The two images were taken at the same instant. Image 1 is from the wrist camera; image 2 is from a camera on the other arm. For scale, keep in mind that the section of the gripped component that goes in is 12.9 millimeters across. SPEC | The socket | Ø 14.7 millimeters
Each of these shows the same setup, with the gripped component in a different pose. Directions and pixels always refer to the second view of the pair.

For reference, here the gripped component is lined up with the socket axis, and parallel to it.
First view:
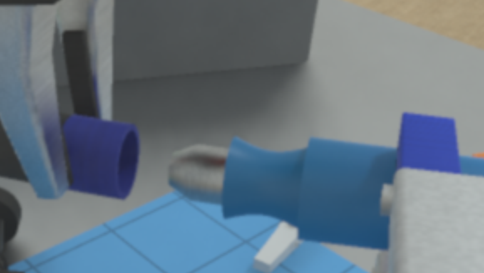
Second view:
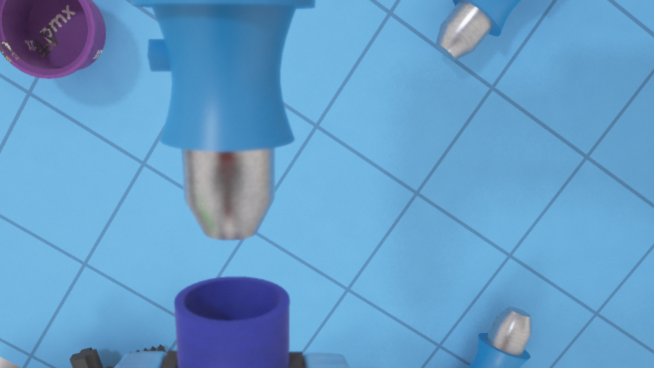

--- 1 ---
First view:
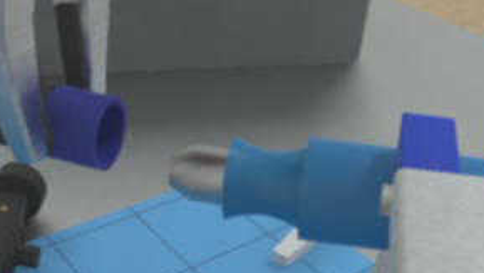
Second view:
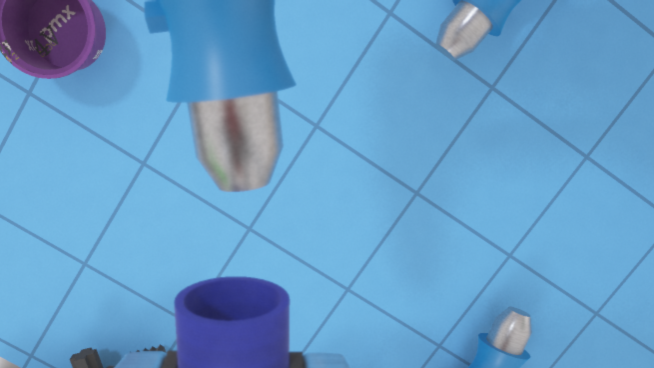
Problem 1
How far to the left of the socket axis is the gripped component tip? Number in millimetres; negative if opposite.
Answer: -2
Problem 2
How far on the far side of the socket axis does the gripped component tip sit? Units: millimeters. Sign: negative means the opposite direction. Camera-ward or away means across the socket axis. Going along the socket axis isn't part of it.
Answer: 4
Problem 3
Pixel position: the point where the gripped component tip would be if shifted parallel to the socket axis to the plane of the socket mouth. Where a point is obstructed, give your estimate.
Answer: [246, 287]
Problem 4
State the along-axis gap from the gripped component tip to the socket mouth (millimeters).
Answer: 17

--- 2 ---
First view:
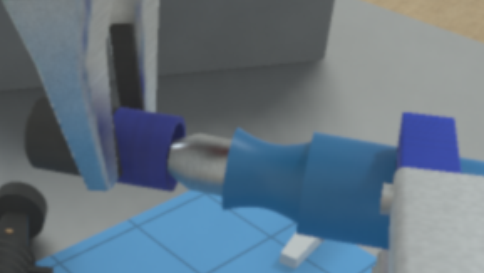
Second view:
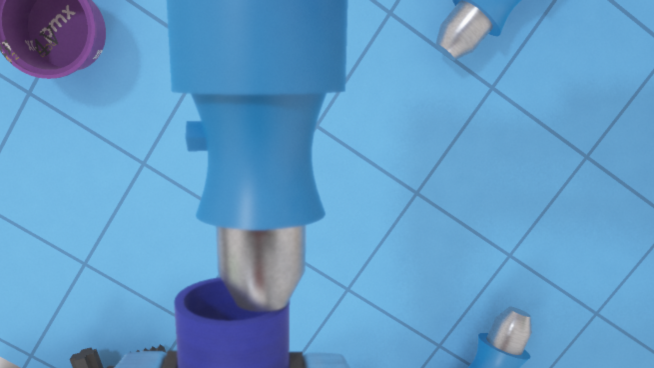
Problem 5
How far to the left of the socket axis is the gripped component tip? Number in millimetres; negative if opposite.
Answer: -4
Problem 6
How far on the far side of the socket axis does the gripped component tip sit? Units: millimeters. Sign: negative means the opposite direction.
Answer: -2
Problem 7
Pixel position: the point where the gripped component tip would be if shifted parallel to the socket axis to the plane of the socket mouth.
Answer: [262, 303]
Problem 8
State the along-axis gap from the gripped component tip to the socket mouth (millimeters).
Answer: 0

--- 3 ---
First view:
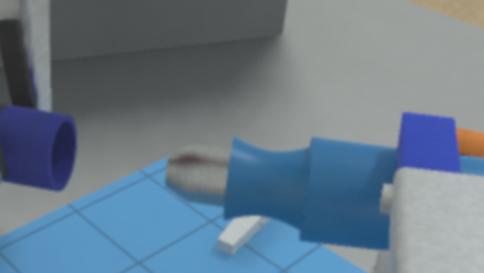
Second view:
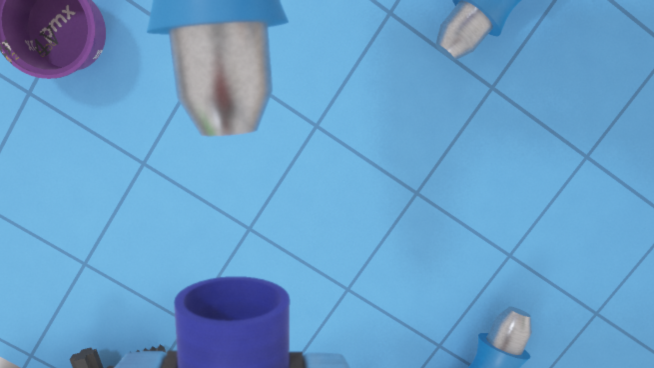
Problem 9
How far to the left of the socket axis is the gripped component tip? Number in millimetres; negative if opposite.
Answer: 0
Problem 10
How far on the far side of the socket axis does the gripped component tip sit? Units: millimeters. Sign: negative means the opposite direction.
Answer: 0
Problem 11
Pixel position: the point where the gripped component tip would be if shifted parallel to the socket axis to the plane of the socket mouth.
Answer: [233, 299]
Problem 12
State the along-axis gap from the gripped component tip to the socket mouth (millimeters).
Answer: 25

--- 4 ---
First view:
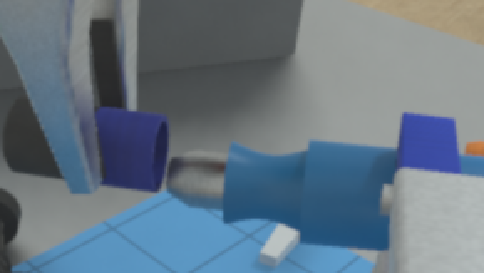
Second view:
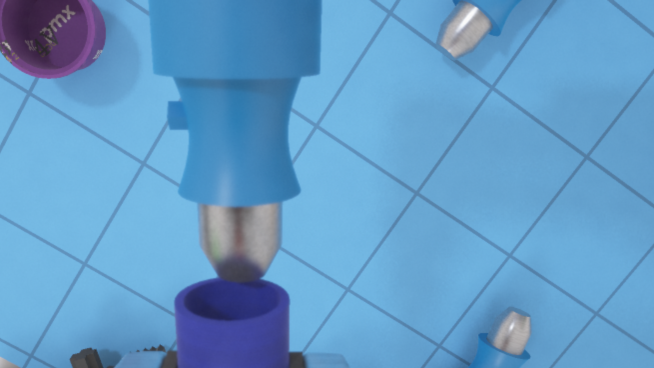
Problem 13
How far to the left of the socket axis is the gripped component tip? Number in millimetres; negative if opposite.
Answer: -2
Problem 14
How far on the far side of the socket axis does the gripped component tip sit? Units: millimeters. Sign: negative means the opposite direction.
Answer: 5
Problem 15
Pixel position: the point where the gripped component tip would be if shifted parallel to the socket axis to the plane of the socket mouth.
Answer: [241, 286]
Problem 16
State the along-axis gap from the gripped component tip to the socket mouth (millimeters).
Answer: 2

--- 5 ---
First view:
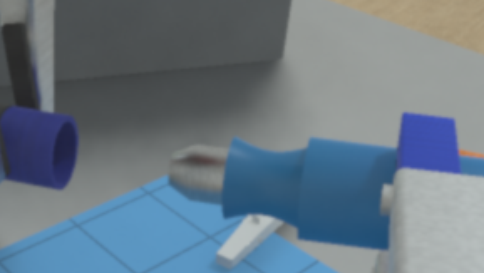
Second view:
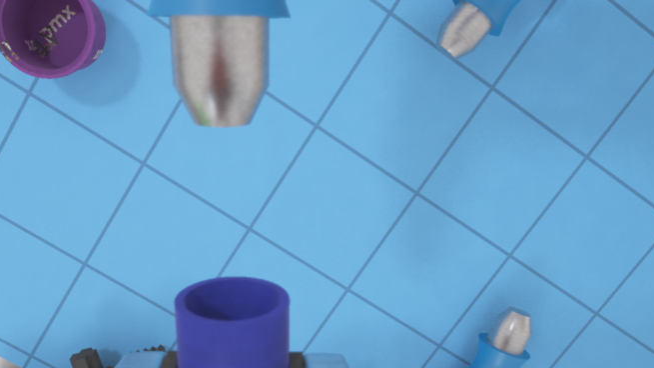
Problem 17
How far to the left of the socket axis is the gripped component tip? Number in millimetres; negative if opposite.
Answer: 1
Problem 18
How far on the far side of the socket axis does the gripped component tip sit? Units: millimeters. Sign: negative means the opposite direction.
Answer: 0
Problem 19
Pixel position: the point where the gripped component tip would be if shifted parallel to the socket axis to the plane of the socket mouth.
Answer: [227, 298]
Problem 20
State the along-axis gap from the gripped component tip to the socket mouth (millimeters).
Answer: 26
